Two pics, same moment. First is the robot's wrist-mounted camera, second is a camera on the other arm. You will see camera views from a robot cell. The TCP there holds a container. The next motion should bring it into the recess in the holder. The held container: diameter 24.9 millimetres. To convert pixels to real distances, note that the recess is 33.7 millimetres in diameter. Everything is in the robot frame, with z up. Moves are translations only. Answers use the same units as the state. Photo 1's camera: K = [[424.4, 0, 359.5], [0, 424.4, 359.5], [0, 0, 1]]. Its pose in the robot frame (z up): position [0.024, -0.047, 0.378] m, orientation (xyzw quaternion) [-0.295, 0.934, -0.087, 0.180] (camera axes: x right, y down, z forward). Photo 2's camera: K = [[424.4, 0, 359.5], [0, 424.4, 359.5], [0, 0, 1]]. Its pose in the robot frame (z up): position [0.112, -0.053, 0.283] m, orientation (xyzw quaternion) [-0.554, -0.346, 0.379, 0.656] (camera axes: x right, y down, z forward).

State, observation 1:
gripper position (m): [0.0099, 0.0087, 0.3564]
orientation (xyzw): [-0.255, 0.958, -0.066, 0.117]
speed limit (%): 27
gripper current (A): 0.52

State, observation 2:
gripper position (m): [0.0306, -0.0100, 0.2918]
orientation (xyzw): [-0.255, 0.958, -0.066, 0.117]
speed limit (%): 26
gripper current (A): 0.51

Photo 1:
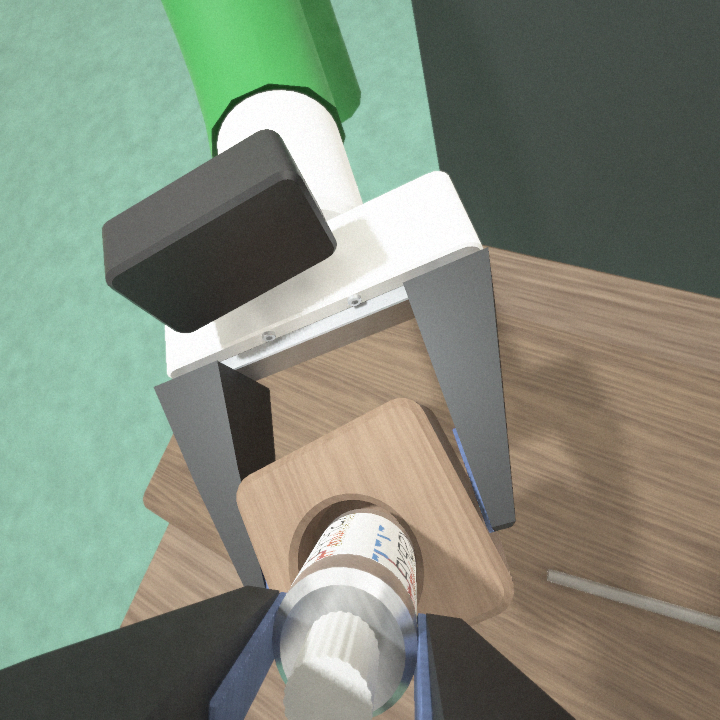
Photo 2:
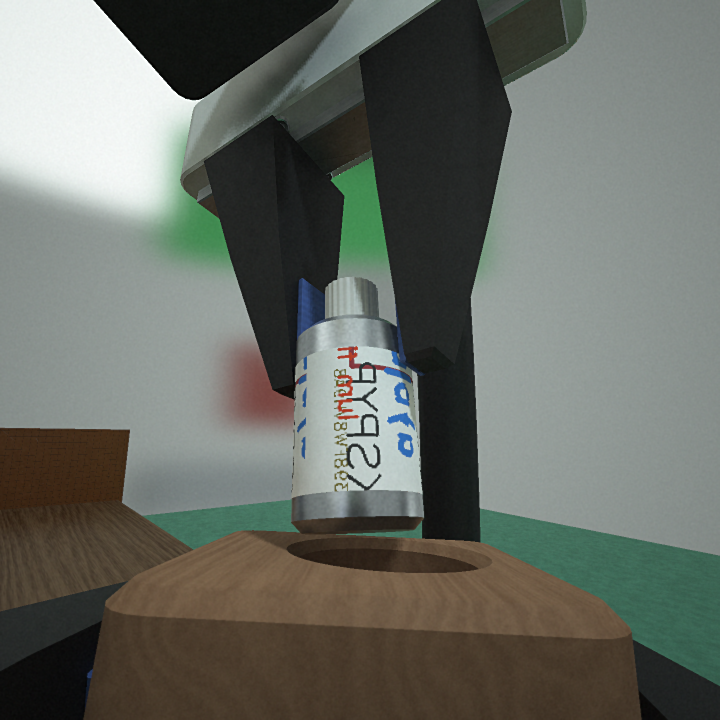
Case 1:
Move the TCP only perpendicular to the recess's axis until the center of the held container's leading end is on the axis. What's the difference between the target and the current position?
[0.0013, 0.0058, -0.0003]
